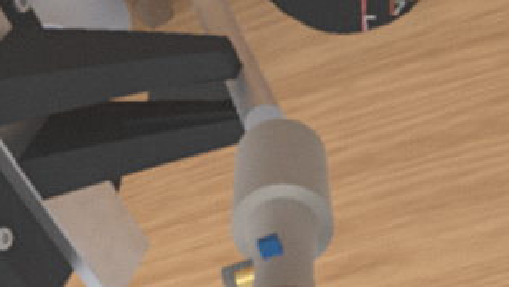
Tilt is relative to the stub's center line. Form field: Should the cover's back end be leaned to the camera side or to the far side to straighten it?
The back end should be leaned 9° to the far side.

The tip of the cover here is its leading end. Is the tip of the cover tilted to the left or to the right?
The tip is tilted to the right.
